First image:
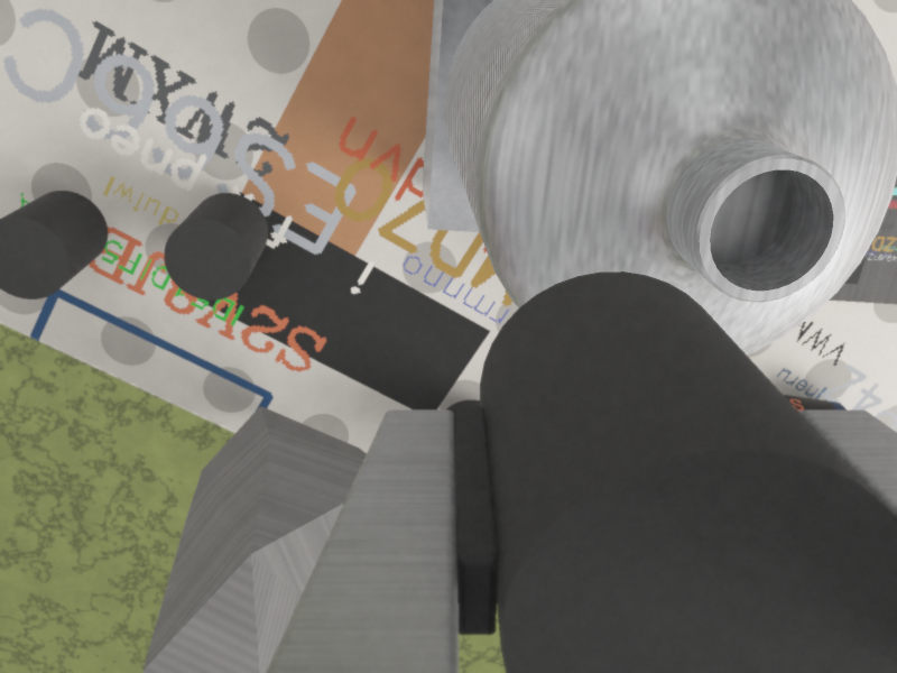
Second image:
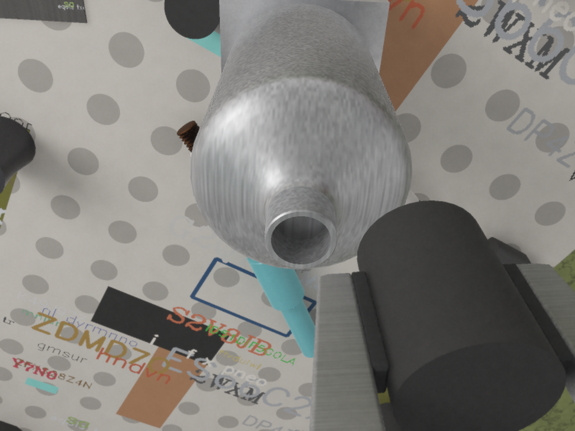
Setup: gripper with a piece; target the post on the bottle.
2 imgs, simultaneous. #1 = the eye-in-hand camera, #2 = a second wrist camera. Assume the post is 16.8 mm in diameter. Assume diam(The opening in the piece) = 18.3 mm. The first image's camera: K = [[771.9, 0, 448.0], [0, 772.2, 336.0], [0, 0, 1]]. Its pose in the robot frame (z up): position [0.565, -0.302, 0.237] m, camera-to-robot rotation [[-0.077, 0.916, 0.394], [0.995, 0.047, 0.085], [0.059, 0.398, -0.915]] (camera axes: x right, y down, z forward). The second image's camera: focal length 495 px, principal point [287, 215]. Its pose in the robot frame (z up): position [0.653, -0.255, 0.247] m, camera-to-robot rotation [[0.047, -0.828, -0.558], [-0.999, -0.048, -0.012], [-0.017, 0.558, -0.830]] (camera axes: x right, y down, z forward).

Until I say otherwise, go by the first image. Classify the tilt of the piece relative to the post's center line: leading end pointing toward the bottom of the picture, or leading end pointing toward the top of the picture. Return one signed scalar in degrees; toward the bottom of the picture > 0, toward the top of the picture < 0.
2
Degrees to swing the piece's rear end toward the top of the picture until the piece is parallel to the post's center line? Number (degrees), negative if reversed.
-2
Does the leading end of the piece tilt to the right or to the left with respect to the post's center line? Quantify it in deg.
Right, 3 deg
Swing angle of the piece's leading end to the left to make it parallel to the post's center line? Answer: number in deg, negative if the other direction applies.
3
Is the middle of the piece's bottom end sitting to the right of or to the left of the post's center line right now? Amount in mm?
Left, 22 mm
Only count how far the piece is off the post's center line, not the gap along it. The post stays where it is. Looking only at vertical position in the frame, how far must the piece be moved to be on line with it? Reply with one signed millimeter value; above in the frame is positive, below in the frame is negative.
+10 mm
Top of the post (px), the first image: [771, 232]
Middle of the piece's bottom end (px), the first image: [603, 389]
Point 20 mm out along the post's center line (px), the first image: [874, 296]
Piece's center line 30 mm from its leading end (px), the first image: [701, 616]
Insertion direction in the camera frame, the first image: [-0.06, -0.40, 0.92]
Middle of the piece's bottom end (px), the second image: [418, 251]
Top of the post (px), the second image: [300, 241]
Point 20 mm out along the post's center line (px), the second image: [301, 302]
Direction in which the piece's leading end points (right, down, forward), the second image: [-0.04, -0.58, 0.81]
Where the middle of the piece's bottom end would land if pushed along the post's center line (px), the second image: [402, 202]
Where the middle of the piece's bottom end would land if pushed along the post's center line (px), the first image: [567, 321]
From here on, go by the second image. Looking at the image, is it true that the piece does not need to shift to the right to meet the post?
Yes
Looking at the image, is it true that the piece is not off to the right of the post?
No
